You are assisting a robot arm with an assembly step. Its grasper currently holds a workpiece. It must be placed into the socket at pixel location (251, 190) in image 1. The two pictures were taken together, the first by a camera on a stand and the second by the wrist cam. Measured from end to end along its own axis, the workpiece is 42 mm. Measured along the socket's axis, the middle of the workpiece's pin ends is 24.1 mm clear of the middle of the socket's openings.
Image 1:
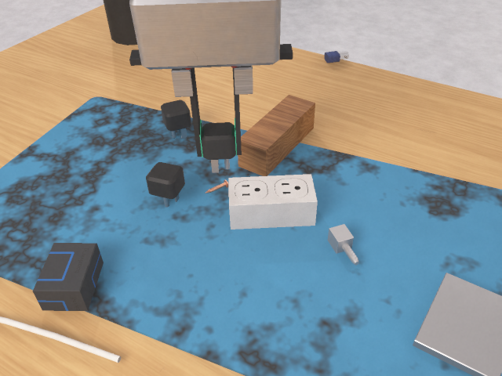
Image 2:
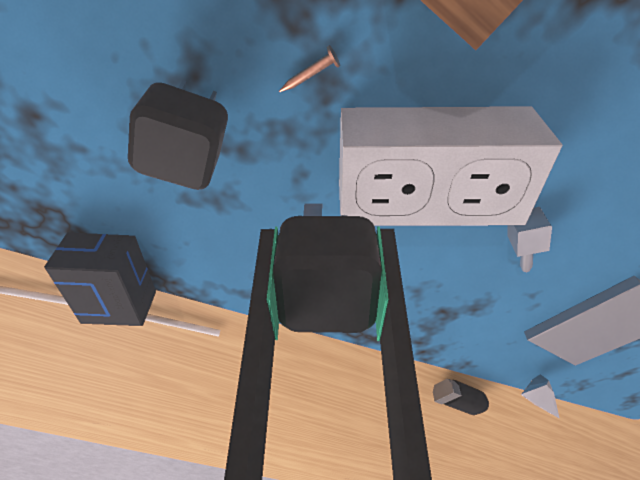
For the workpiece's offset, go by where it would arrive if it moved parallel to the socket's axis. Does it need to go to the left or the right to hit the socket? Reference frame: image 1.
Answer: right
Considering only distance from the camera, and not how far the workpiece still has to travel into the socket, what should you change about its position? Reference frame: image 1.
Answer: Move it closer to the camera
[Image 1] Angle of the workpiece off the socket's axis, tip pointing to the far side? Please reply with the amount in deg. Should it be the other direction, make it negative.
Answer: -6.8
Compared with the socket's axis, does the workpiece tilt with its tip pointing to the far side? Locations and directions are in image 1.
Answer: No
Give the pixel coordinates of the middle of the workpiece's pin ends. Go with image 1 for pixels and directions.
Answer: (221, 168)
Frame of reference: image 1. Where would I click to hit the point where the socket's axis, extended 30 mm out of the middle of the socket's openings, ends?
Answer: (250, 165)
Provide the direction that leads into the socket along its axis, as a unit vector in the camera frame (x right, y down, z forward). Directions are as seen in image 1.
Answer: [0.02, 0.75, 0.66]
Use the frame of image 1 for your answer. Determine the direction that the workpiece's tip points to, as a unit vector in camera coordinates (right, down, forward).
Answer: [0.03, 0.83, 0.56]
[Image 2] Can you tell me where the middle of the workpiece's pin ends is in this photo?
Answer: (327, 219)
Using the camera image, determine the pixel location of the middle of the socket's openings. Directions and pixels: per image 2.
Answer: (394, 189)
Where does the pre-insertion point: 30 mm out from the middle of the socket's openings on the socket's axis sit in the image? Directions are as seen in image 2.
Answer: (404, 239)
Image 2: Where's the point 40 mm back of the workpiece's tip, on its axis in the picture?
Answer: (327, 299)
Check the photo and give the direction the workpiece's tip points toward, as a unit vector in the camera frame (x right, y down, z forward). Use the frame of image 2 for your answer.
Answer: [0.02, -0.61, 0.79]
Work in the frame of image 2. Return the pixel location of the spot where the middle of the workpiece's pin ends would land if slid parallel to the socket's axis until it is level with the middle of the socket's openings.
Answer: (327, 180)
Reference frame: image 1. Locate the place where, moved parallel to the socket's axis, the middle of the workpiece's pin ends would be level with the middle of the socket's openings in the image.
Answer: (222, 188)
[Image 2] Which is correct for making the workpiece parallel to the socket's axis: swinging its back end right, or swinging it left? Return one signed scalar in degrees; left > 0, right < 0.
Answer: +0.5
